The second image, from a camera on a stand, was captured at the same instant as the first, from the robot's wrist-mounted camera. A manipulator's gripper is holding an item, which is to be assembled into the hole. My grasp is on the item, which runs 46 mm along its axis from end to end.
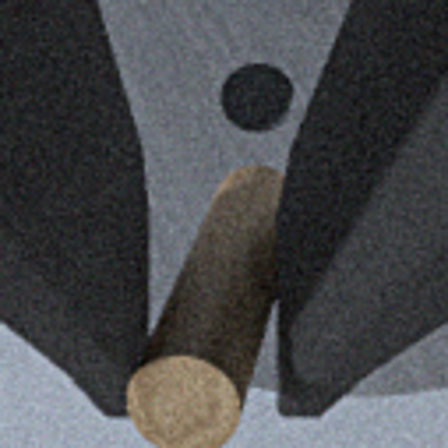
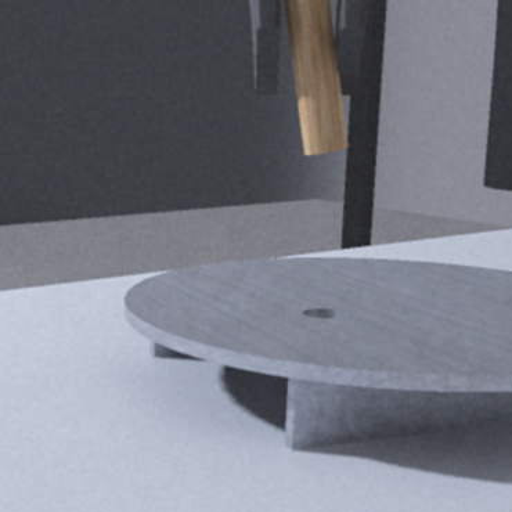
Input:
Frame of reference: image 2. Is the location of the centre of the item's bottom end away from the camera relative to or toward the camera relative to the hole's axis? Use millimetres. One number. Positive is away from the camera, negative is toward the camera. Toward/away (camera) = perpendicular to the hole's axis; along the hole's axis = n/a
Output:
-0.6
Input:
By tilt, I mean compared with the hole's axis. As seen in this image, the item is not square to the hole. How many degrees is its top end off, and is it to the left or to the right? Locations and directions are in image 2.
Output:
11 degrees, to the left
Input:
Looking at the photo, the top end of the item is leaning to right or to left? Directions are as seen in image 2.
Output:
left
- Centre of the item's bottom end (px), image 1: [257, 204]
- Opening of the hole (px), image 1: [257, 98]
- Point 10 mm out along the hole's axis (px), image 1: [261, 120]
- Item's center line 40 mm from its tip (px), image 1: [195, 372]
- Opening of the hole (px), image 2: [324, 313]
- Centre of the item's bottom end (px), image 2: [326, 151]
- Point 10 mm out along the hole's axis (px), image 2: [327, 273]
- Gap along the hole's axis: 39.2 mm
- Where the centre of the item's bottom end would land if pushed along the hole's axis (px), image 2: [317, 313]
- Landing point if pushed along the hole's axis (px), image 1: [245, 101]
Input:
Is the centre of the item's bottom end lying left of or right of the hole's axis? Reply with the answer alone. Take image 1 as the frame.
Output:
Left
